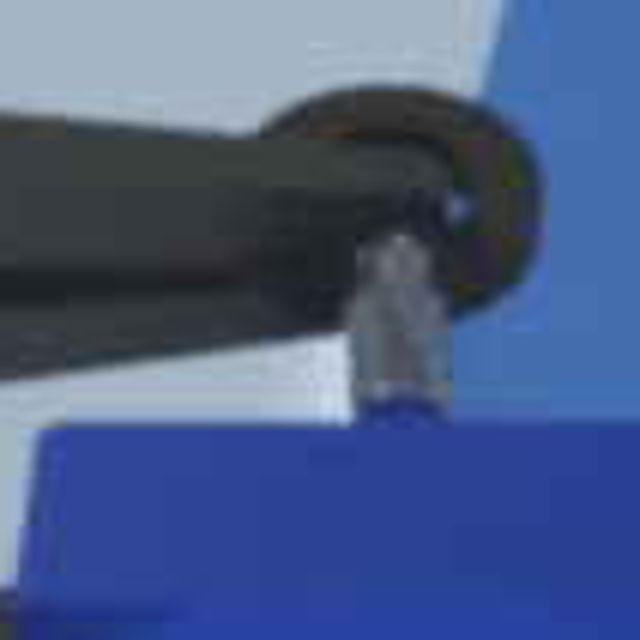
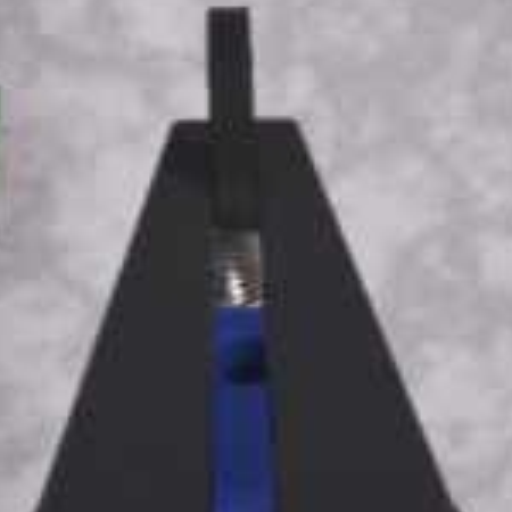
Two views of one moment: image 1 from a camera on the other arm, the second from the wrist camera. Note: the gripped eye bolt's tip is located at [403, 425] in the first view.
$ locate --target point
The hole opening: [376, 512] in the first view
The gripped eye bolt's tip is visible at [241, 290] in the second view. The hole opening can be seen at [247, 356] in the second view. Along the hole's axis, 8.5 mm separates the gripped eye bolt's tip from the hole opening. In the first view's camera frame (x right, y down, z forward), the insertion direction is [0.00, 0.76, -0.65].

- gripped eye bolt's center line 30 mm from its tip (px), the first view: [383, 160]
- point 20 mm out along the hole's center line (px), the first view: [374, 308]
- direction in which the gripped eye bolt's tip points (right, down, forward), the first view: [0.04, 0.75, -0.66]
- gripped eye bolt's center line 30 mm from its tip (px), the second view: [230, 75]
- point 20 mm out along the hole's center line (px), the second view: [244, 220]
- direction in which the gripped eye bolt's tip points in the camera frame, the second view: [0.05, 0.90, 0.42]
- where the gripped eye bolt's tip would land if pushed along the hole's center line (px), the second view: [242, 346]
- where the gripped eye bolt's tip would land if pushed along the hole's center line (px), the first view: [404, 517]
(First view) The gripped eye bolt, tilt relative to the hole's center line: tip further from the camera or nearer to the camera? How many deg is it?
nearer, 1.1°
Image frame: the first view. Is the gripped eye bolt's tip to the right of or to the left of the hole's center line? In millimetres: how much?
right, 2.0 mm
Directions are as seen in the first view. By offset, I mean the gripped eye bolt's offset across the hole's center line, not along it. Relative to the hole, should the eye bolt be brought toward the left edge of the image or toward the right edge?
It should be brought toward the left edge.
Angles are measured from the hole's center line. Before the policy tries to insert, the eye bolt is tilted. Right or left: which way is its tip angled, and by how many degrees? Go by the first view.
Right, 2.2 degrees
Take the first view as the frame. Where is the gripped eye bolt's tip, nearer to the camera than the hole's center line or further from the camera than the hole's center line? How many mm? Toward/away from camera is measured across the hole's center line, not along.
further, 0.6 mm
